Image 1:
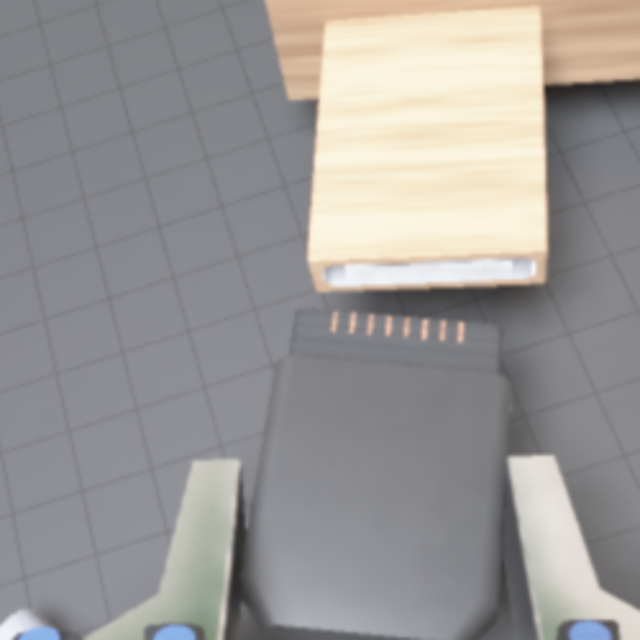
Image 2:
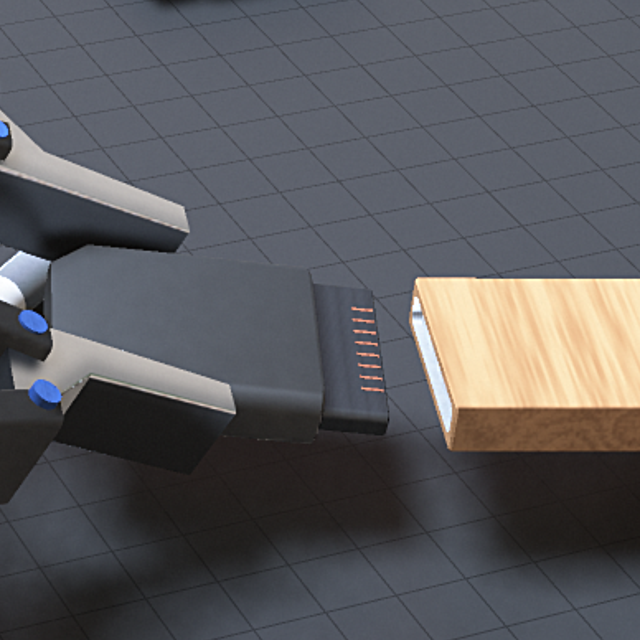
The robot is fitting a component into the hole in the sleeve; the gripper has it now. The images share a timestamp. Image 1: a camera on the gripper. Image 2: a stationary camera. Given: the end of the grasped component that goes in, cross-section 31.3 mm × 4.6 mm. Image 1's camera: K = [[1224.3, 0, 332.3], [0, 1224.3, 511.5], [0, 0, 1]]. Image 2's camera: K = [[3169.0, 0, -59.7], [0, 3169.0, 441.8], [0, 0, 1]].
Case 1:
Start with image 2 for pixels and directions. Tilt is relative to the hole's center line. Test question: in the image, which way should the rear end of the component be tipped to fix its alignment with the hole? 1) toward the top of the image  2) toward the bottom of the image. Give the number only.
2
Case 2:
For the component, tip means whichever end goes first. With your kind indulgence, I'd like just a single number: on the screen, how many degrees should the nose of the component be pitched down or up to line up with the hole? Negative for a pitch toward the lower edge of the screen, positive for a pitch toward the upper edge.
+6°
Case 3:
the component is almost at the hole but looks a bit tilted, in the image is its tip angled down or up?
its tip is angled down.
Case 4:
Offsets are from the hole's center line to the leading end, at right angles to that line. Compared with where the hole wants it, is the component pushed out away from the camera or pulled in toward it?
Pushed out
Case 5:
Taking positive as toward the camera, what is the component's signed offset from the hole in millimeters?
-5.3 mm
